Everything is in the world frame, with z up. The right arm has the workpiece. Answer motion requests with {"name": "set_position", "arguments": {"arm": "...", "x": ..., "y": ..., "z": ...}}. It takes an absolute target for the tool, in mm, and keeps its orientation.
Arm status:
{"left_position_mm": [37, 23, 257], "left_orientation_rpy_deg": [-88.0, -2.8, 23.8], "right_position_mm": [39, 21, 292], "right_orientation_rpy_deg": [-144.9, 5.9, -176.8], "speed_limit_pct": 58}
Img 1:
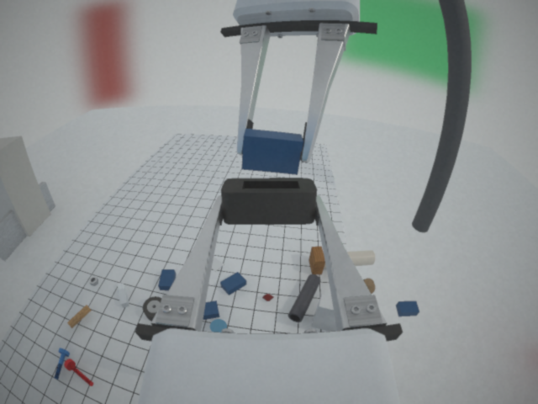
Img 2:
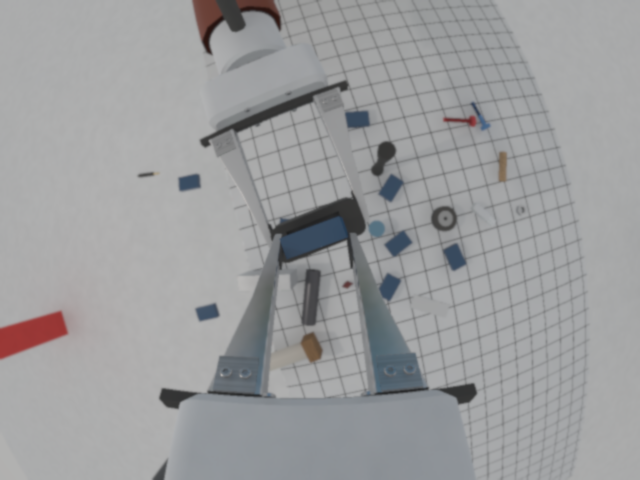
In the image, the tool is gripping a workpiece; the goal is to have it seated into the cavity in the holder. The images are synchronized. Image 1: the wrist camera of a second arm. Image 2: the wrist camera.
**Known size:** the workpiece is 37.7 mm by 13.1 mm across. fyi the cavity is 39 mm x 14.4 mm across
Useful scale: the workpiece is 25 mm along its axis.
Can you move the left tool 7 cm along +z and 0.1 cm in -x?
{"name": "set_position", "arguments": {"arm": "left", "x": 36, "y": 23, "z": 327}}
